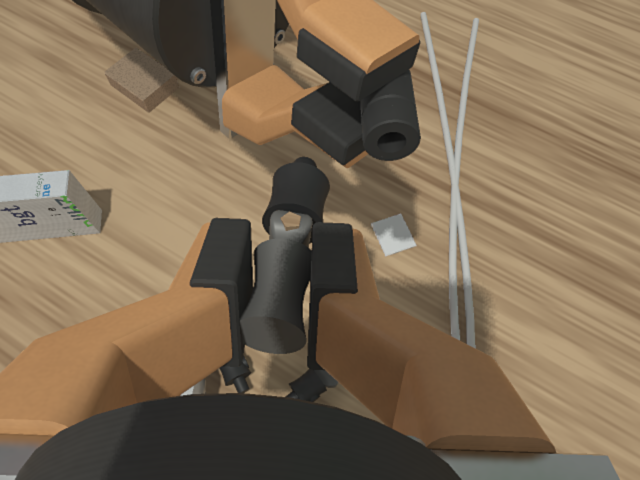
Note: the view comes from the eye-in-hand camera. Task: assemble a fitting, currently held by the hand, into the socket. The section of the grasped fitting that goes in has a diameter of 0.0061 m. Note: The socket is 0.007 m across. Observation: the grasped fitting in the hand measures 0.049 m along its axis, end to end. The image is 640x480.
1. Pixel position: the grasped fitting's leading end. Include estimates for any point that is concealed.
(305, 165)

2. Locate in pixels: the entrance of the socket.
(391, 142)

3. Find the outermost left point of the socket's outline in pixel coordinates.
(377, 143)

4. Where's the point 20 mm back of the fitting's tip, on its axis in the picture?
(293, 223)

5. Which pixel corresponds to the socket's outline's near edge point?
(392, 131)

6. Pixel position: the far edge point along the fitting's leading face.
(305, 174)

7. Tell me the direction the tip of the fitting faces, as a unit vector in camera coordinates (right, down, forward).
[0.12, -0.76, 0.64]

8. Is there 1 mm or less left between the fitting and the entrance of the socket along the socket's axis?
yes

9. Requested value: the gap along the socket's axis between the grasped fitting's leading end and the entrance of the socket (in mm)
1

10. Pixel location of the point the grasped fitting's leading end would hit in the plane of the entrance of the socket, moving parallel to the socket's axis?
(305, 163)

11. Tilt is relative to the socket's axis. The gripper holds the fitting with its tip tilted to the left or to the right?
The tip is tilted to the right.

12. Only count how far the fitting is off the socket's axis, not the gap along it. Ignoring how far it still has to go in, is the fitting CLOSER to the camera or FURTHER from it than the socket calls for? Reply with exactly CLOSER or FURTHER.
FURTHER

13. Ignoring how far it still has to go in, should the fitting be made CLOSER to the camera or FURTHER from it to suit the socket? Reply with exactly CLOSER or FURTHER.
CLOSER

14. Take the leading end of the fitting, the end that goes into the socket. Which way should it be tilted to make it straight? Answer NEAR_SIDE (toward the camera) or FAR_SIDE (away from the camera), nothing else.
NEAR_SIDE

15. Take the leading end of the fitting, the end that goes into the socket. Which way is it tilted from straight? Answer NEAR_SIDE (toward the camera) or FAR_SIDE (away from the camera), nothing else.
FAR_SIDE

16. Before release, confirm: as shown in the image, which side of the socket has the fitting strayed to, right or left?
Left
